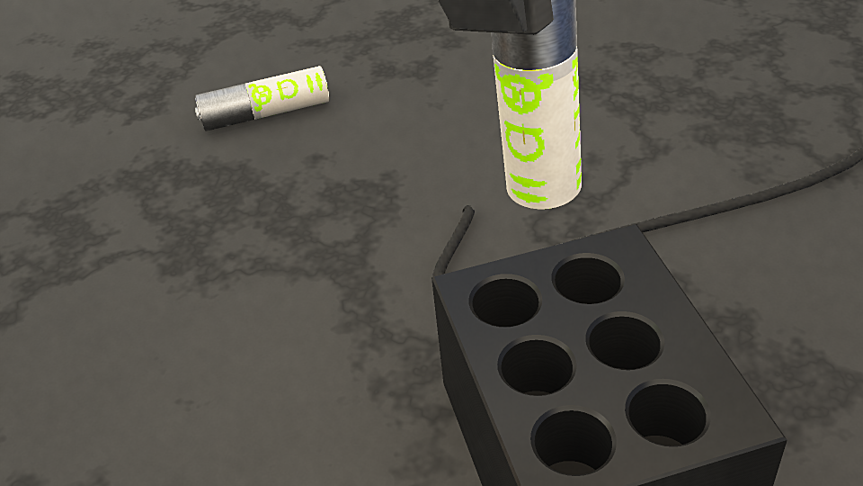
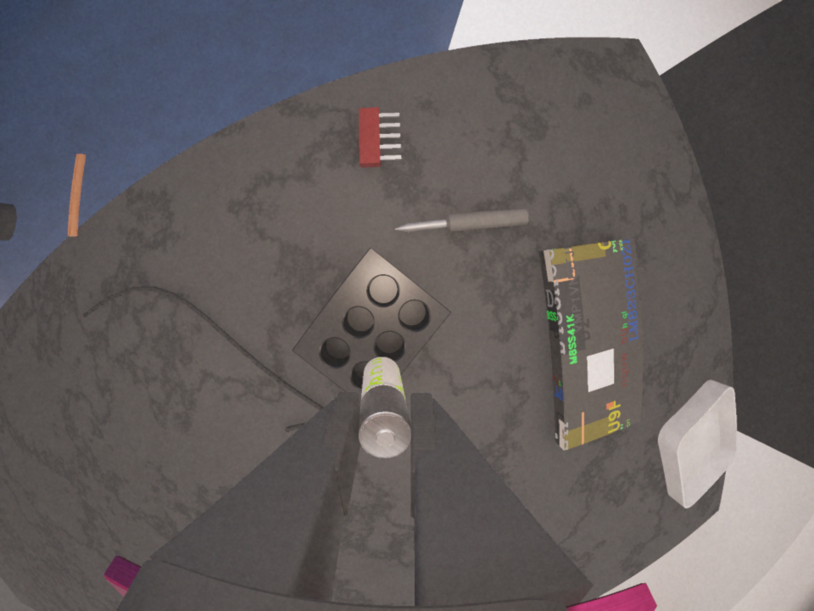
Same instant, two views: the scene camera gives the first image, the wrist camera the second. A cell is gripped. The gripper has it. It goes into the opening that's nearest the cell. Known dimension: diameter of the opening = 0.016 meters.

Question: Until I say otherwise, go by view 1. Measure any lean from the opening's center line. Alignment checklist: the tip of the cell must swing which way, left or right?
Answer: left
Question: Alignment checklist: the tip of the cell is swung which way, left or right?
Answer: right
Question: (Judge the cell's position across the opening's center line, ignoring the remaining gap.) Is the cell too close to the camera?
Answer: No.
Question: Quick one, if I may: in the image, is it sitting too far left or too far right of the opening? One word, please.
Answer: right
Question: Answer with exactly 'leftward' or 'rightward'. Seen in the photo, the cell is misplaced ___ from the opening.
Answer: rightward
